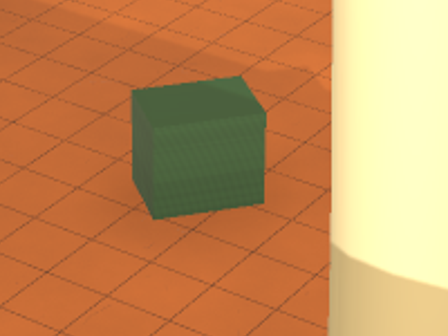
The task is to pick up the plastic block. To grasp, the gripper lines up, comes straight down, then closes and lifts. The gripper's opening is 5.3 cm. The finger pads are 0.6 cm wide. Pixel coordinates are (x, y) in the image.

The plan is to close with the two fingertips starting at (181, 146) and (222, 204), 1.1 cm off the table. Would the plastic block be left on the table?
No.
